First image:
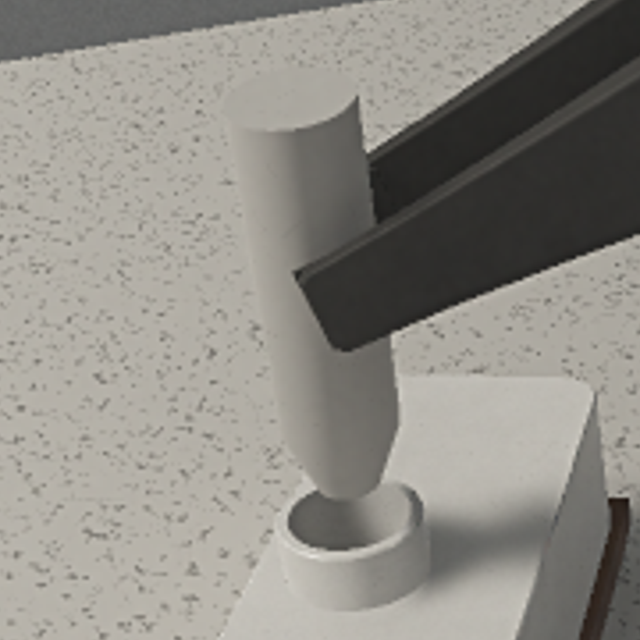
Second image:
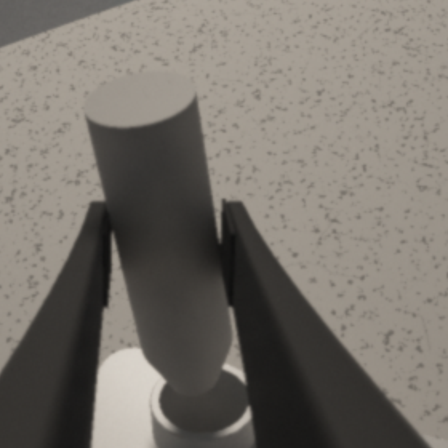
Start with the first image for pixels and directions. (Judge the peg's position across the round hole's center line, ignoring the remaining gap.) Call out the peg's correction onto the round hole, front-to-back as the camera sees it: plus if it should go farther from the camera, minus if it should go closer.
+2.1 mm
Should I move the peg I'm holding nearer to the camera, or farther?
I should move it farther.
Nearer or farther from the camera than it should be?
nearer
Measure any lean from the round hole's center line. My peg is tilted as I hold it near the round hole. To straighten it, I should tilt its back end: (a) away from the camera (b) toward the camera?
a
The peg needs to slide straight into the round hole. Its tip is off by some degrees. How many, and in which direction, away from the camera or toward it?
6 degrees, away from the camera.
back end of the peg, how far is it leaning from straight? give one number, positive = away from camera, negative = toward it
-6°
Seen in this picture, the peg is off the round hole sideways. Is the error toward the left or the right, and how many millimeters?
Toward the right, 1.0 mm
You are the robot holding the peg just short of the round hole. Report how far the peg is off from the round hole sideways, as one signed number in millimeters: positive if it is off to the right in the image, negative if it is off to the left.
+1.0 mm
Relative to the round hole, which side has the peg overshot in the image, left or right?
Right
